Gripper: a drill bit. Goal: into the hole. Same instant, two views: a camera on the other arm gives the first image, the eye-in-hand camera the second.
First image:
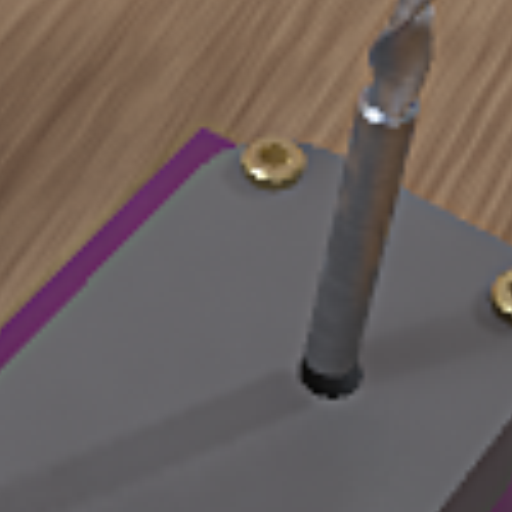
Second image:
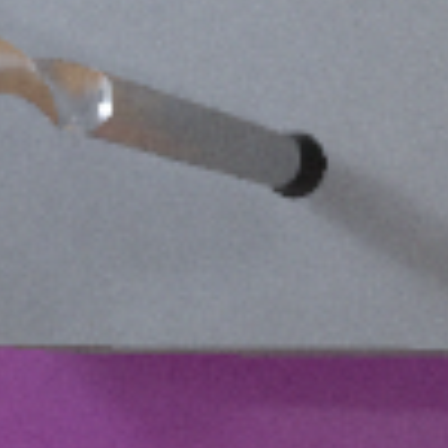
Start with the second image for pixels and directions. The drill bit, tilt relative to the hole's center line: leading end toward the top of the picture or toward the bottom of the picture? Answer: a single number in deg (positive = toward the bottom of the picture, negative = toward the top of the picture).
0

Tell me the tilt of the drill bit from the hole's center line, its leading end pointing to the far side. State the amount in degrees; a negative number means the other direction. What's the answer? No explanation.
0
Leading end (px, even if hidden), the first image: (330, 358)
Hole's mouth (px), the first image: (330, 372)
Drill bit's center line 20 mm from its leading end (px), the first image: (366, 202)
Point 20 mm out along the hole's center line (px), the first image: (366, 219)
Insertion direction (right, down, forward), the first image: [0.01, 0.60, 0.80]
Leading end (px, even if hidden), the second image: (276, 159)
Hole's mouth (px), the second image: (294, 164)
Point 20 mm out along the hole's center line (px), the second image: (182, 130)
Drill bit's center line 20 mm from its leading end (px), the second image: (160, 124)
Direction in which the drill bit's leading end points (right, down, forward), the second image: [0.59, 0.20, 0.78]
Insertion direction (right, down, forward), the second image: [0.59, 0.20, 0.78]
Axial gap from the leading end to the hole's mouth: 2.4 mm
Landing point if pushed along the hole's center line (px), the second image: (288, 163)
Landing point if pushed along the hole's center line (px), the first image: (326, 375)
